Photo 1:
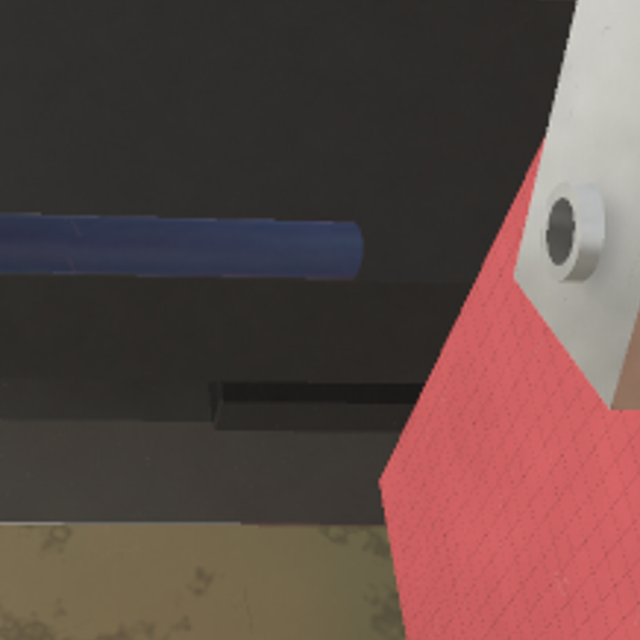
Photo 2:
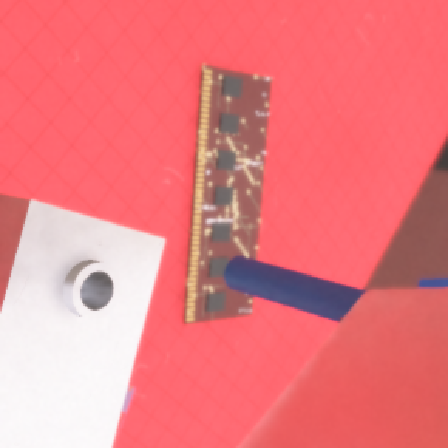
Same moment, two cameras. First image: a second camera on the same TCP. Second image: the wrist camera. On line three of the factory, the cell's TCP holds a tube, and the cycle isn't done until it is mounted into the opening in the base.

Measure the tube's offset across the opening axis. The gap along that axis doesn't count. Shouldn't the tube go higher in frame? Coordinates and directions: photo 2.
No

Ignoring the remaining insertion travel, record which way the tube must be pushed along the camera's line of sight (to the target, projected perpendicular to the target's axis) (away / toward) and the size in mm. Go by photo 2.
Toward, 14.0 mm

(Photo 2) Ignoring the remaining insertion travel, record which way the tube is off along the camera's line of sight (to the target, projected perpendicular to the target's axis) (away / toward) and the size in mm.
Away, 14.0 mm

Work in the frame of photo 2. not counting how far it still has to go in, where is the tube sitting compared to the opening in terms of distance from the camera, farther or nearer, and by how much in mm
farther, 14.0 mm

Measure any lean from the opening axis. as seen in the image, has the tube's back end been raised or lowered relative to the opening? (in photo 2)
it's been lowered.

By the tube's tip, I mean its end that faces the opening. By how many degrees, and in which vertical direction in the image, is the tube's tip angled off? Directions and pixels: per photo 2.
3° up

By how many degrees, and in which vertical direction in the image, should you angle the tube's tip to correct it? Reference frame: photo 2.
3° down

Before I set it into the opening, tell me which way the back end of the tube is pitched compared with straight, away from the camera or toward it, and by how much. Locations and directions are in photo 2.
Toward the camera by 6°

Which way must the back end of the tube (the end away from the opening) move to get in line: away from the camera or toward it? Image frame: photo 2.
Away from the camera
